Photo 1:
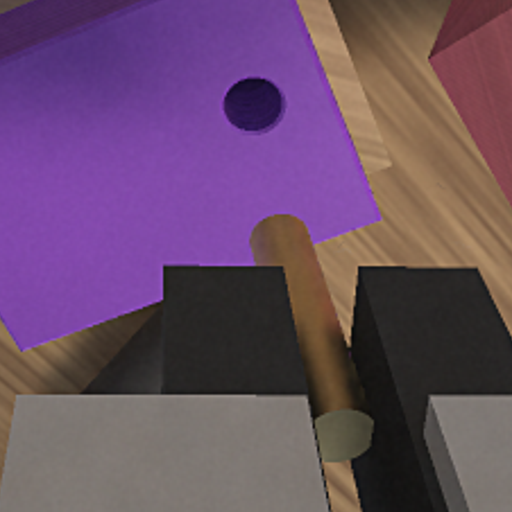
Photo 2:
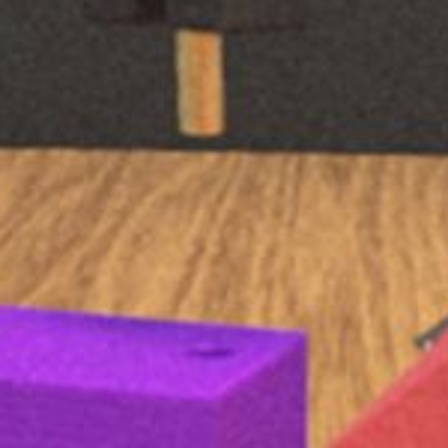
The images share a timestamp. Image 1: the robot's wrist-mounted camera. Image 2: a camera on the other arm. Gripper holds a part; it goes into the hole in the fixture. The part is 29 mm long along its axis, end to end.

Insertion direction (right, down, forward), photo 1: [-0.02, -0.44, 0.90]
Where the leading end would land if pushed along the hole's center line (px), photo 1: [253, 106]
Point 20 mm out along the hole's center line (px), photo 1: [266, 173]
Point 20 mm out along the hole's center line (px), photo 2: [204, 226]
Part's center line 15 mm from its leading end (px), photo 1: [306, 329]
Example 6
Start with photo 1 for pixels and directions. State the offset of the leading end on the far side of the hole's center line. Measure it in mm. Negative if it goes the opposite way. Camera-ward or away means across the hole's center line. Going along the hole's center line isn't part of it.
0.1
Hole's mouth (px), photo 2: [207, 351]
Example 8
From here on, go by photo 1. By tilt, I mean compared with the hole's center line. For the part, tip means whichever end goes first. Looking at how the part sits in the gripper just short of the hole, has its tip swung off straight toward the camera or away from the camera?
Its tip has swung 6.2° toward the camera.
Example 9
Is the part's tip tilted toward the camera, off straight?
Yes.
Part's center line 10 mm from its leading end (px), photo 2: [199, 62]
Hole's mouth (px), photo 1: [253, 106]
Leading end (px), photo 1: [279, 237]
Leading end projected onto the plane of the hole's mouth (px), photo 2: [207, 351]
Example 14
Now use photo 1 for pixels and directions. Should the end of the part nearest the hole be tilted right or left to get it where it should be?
right
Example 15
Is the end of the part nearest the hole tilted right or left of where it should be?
left
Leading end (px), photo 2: [201, 129]
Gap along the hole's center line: 34.8 mm
